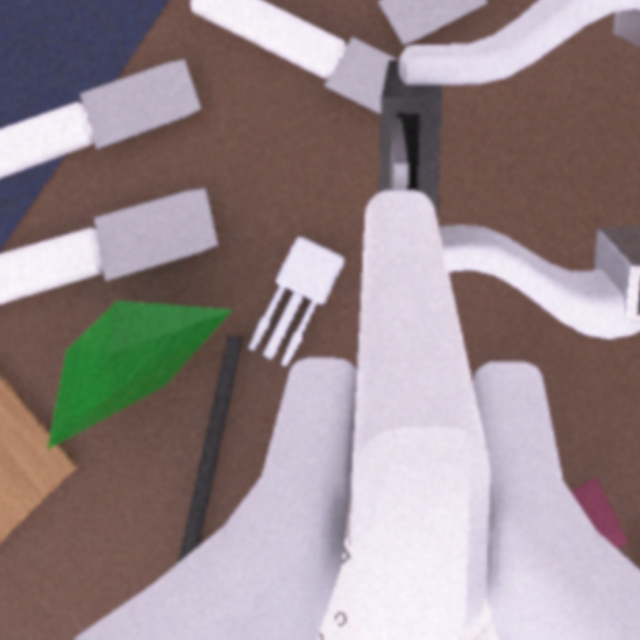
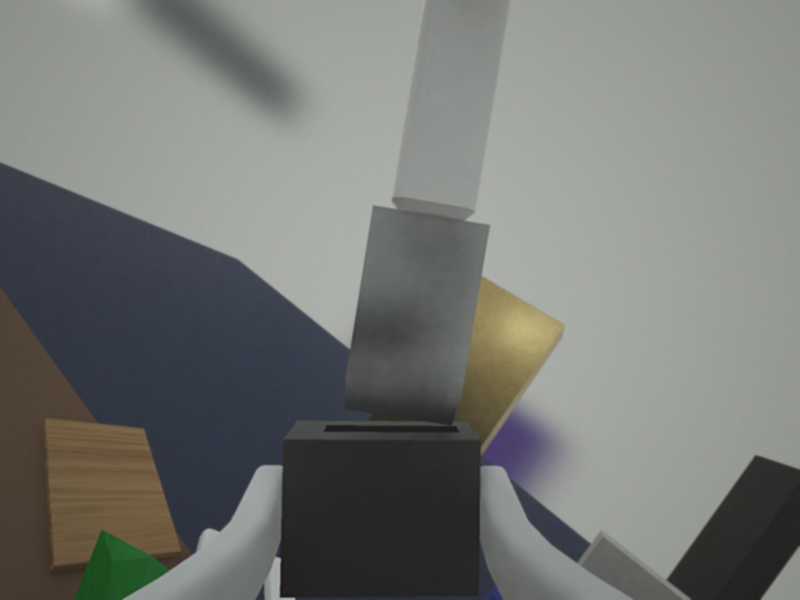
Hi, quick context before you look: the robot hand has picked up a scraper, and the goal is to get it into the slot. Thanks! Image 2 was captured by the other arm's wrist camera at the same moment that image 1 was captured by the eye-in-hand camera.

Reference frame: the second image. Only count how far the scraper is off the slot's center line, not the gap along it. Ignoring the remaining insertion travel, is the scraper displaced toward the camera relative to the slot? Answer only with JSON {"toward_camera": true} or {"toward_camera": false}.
{"toward_camera": false}

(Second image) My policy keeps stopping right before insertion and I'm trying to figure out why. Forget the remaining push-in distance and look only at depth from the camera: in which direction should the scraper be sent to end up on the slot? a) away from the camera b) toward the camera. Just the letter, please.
b

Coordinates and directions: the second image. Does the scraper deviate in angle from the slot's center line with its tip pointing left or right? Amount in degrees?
left, 8°

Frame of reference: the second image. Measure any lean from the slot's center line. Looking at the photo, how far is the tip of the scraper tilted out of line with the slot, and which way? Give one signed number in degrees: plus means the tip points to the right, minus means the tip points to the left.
-8°

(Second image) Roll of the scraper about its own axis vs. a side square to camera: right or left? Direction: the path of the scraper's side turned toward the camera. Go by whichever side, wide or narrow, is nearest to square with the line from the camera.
right

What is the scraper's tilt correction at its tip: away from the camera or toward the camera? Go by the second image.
The tip needs 3° toward the camera.

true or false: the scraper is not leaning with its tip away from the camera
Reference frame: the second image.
false
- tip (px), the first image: (394, 172)
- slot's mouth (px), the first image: (406, 175)
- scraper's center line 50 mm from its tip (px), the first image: (399, 245)
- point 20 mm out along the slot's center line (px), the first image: (403, 212)
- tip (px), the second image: (398, 416)
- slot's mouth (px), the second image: (391, 428)
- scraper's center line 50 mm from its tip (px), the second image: (432, 209)
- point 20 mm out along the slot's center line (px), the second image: (393, 342)
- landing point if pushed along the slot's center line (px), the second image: (398, 425)
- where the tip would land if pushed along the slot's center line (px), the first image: (394, 169)
